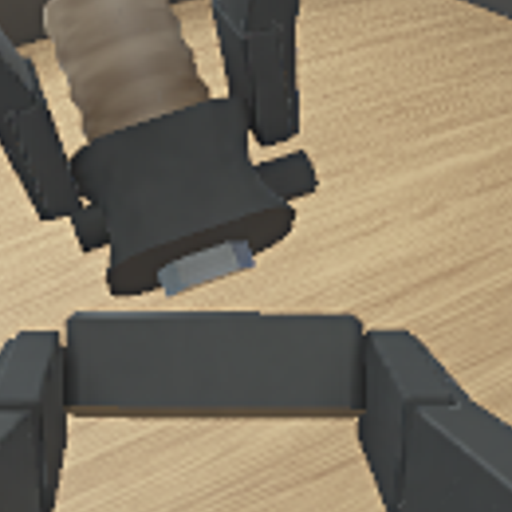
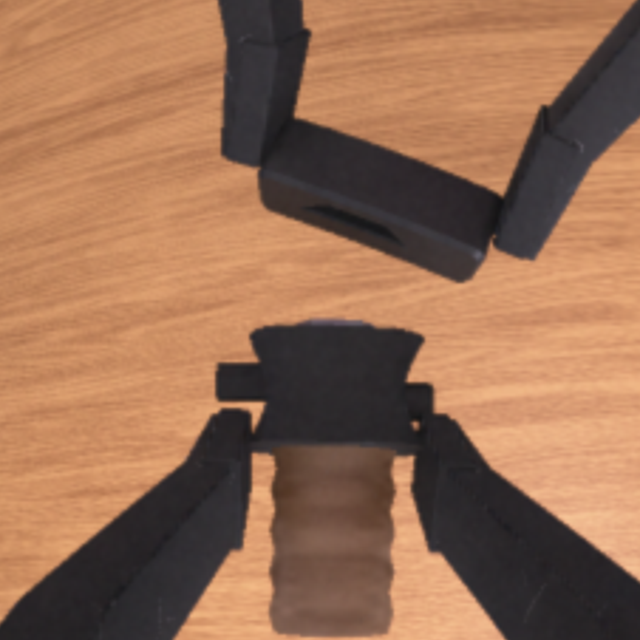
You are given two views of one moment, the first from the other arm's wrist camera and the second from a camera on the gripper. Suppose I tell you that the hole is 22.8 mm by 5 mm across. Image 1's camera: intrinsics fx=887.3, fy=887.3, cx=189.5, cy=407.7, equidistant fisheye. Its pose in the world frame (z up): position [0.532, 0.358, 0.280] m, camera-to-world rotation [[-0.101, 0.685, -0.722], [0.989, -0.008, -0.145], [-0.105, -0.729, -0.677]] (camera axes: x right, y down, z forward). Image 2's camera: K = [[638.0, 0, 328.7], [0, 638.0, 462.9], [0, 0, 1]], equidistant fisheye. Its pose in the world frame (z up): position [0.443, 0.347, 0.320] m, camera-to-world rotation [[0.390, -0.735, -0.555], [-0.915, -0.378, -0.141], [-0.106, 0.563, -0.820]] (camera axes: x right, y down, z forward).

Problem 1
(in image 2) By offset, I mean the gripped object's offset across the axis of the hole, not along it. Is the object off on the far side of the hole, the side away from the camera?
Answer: Yes

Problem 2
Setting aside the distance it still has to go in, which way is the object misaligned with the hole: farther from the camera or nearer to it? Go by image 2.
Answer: Farther

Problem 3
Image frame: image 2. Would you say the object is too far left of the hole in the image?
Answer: No
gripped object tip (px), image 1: (211, 280)
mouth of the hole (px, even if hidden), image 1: (229, 319)
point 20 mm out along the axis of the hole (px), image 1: (229, 208)
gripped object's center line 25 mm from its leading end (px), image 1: (170, 172)
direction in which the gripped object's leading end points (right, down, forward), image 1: [0.34, 0.93, -0.11]
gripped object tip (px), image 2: (336, 321)
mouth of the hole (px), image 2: (354, 221)
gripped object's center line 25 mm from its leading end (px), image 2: (334, 423)
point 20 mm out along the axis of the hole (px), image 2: (319, 303)
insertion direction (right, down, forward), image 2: [0.37, -0.92, 0.10]
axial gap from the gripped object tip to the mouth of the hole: 14 mm
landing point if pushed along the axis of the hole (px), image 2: (356, 272)
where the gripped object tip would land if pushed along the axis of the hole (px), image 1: (211, 347)

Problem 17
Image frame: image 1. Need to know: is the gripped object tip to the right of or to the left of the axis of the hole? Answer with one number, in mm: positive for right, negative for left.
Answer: -3
